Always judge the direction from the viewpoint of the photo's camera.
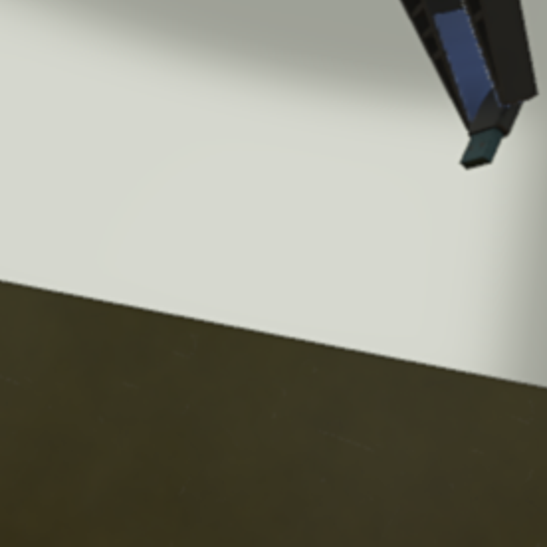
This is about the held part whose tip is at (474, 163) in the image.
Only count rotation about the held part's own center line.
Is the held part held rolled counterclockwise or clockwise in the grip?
Clockwise

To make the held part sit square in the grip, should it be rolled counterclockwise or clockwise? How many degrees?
Counterclockwise, 13.6°
